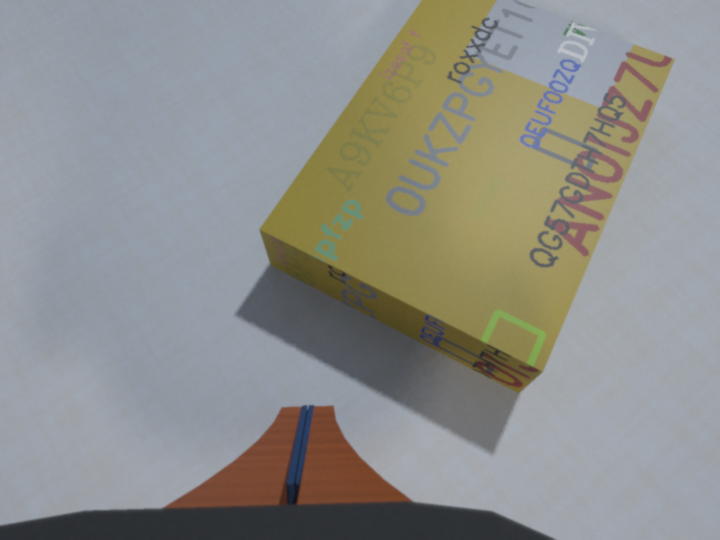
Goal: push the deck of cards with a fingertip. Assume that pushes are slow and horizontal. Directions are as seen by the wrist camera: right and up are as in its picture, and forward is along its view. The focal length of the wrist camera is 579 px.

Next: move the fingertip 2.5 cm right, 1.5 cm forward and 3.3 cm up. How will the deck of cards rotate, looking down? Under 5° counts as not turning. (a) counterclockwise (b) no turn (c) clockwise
b

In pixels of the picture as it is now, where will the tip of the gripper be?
[418, 285]
